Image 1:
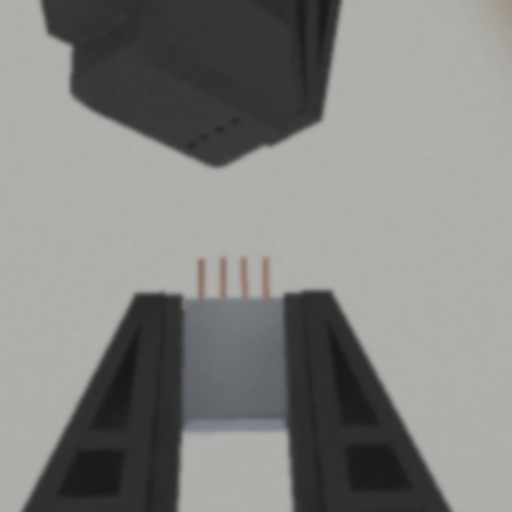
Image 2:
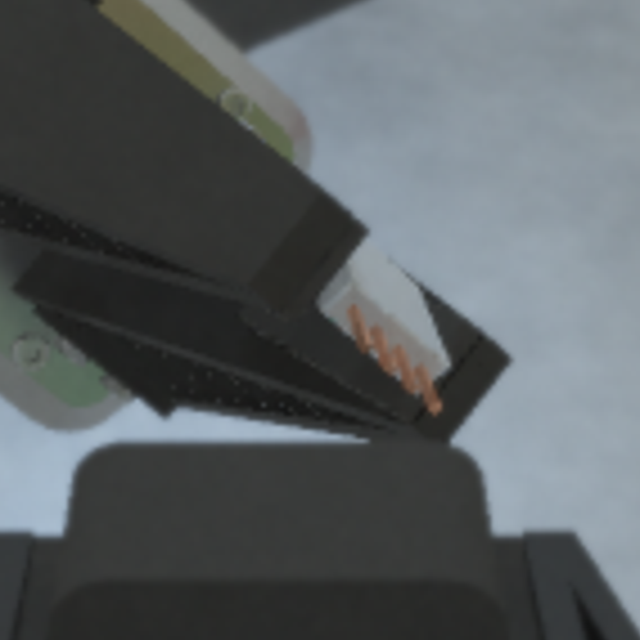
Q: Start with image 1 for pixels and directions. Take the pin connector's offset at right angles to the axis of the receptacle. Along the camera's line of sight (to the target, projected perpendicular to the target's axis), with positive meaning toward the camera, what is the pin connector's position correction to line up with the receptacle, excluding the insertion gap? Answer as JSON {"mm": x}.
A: {"mm": 4.4}
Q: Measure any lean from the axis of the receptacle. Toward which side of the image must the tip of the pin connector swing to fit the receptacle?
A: Left
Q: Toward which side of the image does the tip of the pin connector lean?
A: Right
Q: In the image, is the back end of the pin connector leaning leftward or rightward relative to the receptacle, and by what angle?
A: Leftward, 2°
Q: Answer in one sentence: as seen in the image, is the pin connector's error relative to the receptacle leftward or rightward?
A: Its error is rightward.
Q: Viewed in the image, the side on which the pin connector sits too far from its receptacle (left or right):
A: Right
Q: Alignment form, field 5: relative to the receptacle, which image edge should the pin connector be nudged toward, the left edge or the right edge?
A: Left edge
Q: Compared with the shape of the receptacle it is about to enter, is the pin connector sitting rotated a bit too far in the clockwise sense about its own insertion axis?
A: Yes
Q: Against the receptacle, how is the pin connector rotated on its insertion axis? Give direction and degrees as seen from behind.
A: Clockwise 44°
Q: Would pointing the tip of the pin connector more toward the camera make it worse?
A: No
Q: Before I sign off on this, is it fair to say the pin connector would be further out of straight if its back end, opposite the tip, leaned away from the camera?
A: No
